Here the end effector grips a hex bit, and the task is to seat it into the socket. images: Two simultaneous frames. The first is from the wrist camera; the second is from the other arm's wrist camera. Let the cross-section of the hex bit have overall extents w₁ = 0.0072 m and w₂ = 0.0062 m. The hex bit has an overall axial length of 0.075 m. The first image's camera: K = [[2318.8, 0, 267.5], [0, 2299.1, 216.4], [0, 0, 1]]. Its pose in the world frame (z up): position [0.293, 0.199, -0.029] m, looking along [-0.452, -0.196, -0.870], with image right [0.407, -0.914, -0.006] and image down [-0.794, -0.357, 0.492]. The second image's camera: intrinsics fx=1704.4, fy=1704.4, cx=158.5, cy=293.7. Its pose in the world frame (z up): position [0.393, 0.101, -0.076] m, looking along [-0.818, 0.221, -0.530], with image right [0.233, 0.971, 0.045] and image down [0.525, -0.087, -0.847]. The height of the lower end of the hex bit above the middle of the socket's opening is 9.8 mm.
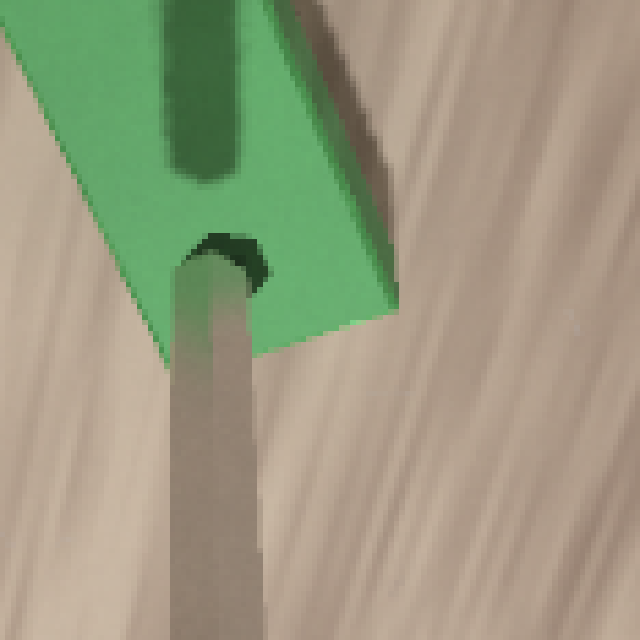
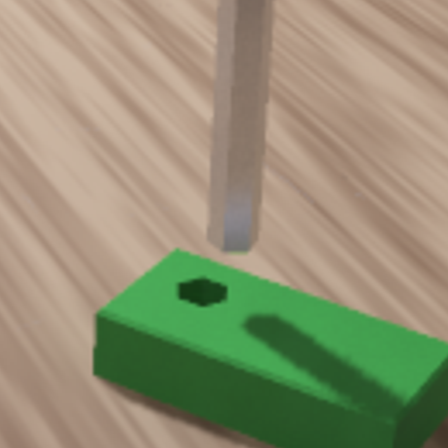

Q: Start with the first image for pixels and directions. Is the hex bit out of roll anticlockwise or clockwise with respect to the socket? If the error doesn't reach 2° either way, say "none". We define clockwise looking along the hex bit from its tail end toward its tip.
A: clockwise
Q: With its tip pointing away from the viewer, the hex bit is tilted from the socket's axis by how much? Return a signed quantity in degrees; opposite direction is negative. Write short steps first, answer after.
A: If it were straight, the hex bit would be seen about 31° from end-on
It's seen about 30° from end-on
Its tail end leans 31 - 30 = 1° toward the viewer, so its tip points away from the viewer
=> 1
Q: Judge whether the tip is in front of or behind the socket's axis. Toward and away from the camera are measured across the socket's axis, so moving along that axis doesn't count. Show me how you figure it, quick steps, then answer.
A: The first image: tip at (208, 285), socket at (226, 268)
The second image: tip at (232, 242), socket at (202, 291)
Let g be the gap along the axis, d the offset away from the first image's camera, and s the offset to the right in the first image
s ≈ -1.4 mm
In the first image it looks 1.5 mm out along the axis: 0.51 g + 0.86 d + 0.01 s = 1.5
In the second image it looks 7.1 mm out along the axis: 0.85 g + 0.42 d - 0.32 s = 7.1
Solving: g = 9.8 mm, d = -4.1 mm
=> in front
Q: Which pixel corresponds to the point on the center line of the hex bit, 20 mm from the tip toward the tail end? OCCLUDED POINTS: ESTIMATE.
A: (211, 417)
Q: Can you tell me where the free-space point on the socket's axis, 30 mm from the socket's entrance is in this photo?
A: (218, 467)
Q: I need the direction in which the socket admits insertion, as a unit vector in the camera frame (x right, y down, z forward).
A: [0.01, -0.49, 0.87]
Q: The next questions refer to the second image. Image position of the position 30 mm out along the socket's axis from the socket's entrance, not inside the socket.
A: (215, 100)
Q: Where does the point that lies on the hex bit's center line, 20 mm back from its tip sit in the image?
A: (240, 114)
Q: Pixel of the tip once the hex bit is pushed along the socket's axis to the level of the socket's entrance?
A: (228, 302)
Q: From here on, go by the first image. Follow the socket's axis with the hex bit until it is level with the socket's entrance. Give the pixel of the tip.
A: (212, 227)
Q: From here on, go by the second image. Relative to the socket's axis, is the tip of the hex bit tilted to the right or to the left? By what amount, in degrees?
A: 1° right
